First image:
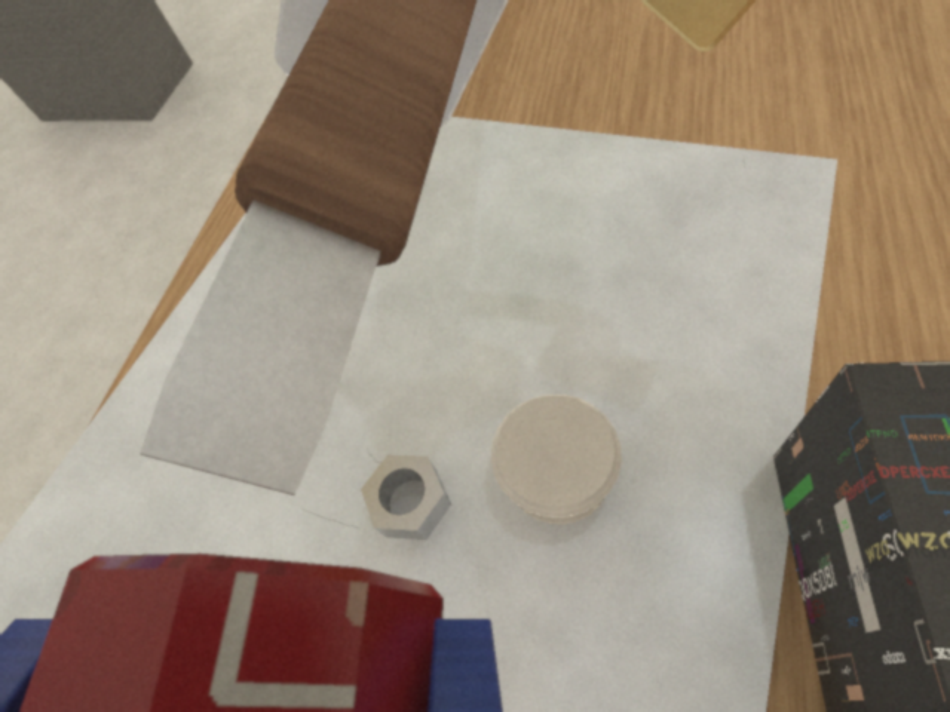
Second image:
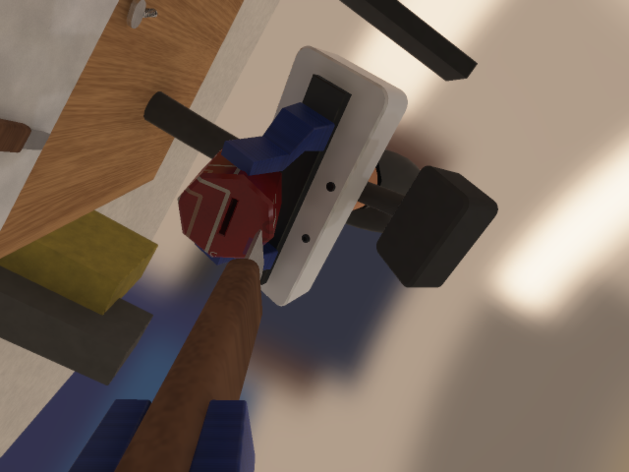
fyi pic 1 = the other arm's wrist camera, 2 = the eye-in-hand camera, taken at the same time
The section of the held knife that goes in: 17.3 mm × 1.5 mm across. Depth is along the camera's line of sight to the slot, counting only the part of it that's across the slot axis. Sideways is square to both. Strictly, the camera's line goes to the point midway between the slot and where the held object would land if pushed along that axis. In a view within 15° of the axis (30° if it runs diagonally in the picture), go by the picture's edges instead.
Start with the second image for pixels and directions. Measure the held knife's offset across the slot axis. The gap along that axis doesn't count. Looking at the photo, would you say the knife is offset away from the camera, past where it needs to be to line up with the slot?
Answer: Yes
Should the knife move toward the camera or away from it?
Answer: toward
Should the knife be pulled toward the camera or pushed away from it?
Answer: pulled
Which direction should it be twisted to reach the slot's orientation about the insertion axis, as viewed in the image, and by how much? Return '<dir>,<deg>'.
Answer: clockwise,26
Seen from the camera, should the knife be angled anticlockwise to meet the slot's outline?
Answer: No
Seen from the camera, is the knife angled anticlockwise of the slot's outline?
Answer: Yes
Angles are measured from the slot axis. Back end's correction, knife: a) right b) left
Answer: a
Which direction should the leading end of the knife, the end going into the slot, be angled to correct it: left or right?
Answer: left
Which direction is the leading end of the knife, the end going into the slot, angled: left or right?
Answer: right
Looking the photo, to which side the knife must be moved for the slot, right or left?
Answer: Left
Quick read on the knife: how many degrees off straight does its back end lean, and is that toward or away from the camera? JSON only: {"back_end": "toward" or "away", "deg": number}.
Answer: {"back_end": "toward", "deg": 7}
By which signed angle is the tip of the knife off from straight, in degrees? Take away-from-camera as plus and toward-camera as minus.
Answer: +7°
